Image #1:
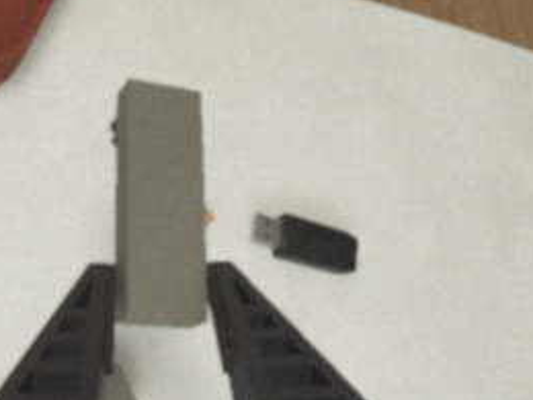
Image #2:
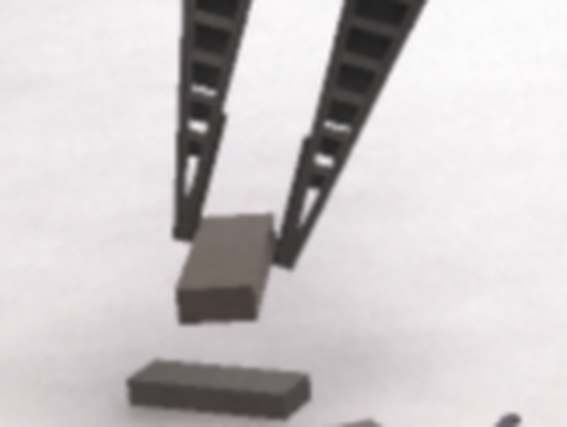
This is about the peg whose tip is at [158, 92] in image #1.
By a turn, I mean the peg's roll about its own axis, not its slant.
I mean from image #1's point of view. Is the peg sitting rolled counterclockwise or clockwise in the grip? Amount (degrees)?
Clockwise, 20°

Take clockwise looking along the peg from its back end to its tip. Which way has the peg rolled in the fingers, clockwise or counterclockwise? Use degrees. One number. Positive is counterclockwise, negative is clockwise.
-20

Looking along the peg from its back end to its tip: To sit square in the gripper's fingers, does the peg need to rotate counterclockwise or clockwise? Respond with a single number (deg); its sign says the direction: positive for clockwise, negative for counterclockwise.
-20

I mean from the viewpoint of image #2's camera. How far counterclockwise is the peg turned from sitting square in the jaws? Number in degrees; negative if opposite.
20
